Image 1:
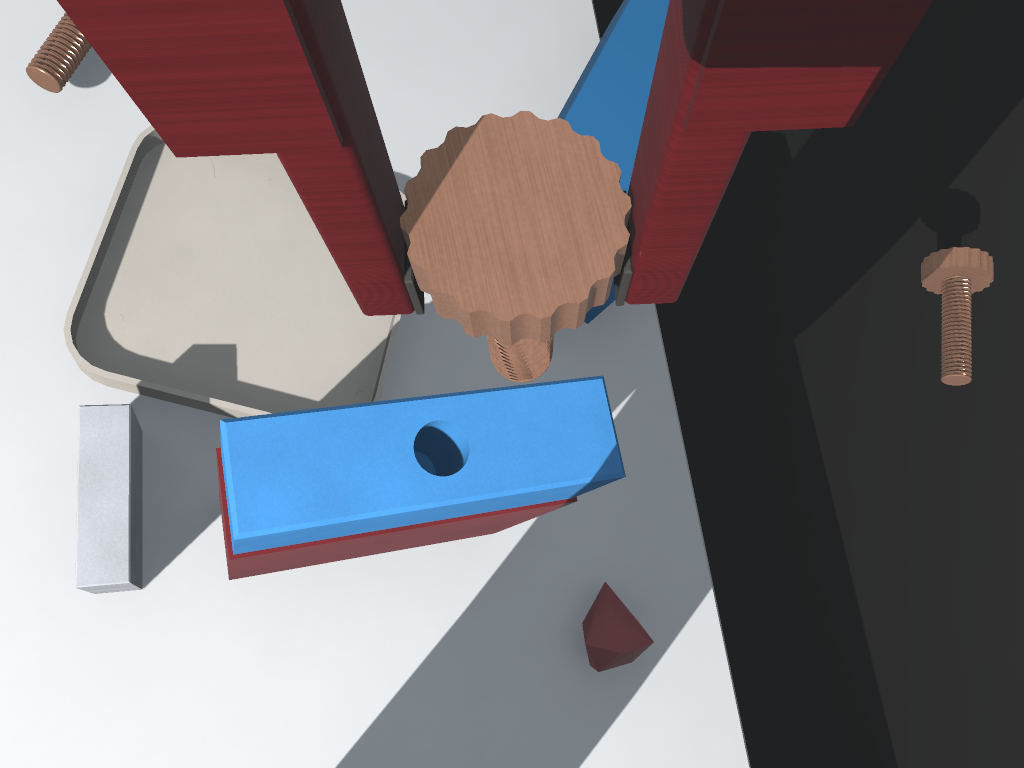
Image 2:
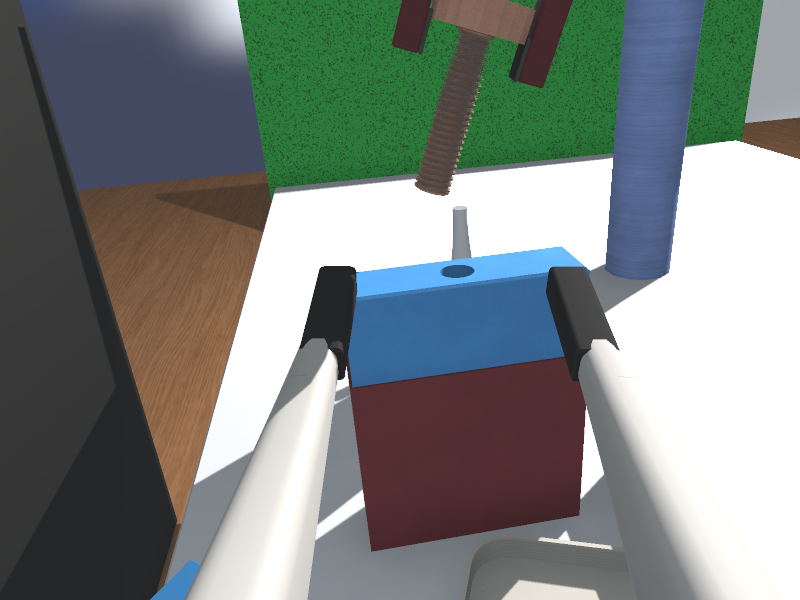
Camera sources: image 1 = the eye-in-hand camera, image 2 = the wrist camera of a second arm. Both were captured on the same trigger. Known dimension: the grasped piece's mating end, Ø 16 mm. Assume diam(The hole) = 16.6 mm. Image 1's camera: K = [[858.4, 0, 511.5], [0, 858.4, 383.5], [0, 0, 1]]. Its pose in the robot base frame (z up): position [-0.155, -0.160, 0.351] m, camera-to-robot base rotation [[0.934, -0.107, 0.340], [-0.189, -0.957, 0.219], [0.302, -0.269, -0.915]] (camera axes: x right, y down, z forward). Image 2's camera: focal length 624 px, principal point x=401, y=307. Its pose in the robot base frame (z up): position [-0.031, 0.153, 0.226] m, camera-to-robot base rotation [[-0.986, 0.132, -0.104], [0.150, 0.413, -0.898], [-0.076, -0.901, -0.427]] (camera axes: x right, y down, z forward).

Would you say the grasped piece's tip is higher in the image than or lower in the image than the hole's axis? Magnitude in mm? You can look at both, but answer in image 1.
Higher, 15.8 mm
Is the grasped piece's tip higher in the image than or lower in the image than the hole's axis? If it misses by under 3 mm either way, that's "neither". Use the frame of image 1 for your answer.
Higher
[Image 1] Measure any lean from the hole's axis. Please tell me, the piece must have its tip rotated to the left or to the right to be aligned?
To the left.
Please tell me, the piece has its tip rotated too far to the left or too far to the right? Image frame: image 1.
Too far to the right.
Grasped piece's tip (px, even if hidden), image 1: x=521, y=353
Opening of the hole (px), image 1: x=441, y=448
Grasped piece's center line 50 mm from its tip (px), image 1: x=518, y=274
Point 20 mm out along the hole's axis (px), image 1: x=458, y=433
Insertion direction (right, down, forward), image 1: [-0.30, 0.27, 0.91]
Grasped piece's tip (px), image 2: x=431, y=189
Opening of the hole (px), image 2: x=457, y=271
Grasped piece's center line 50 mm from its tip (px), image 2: x=466, y=68
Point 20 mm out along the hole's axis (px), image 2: x=455, y=231
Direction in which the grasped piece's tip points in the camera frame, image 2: [-0.25, 0.87, 0.42]
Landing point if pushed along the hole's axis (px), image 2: x=436, y=285
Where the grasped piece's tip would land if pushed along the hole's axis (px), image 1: x=474, y=398
